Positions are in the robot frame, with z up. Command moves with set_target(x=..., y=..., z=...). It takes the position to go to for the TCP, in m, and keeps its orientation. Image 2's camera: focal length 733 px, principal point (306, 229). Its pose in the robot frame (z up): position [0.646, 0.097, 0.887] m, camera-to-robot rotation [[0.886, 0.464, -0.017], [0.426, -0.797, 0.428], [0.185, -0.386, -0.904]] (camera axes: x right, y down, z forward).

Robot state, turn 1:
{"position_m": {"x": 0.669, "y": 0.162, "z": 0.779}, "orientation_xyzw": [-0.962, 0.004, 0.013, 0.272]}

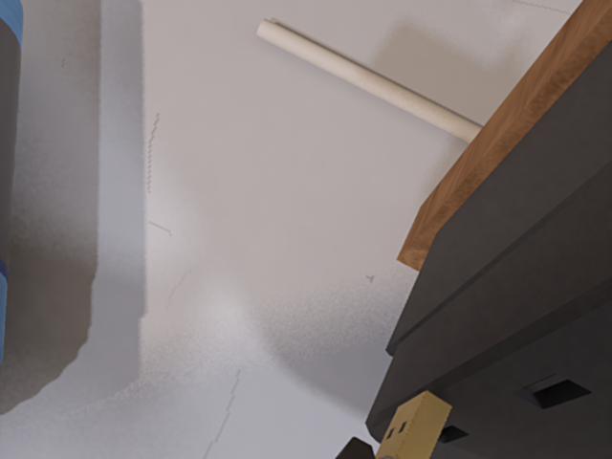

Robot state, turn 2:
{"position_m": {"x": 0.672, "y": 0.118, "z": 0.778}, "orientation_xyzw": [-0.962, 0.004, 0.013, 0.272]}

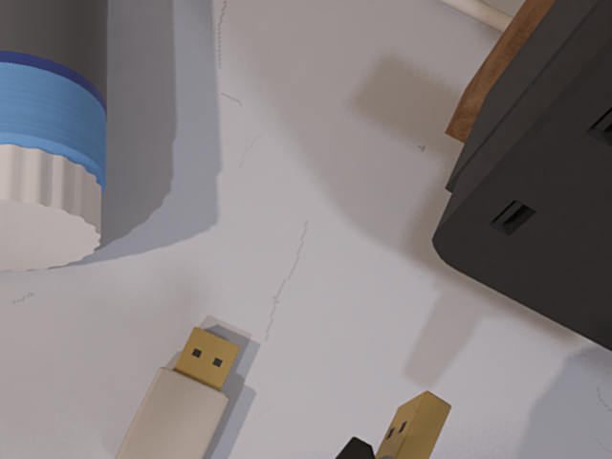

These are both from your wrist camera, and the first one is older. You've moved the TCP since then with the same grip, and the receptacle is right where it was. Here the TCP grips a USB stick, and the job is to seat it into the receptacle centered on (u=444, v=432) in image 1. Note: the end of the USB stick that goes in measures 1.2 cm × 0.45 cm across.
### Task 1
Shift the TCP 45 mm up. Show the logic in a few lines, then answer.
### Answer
Now at {"x": 0.672, "y": 0.118, "z": 0.778}
Move by {"x": 0.000, "y": 0.000, "z": 0.045}
x: 0.672 + 0.000 = 0.672
y: 0.118 + 0.000 = 0.118
z: 0.778 + 0.045 = 0.823
Final answer: set_target(x=0.672, y=0.118, z=0.823)
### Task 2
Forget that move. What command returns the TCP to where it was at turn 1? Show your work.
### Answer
Now at {"x": 0.672, "y": 0.118, "z": 0.778}
Move by {"x": -0.003, "y": 0.044, "z": 0.001}
x: 0.672 - 0.003 = 0.669
y: 0.118 + 0.044 = 0.162
z: 0.778 + 0.001 = 0.779
Final answer: set_target(x=0.669, y=0.162, z=0.779)
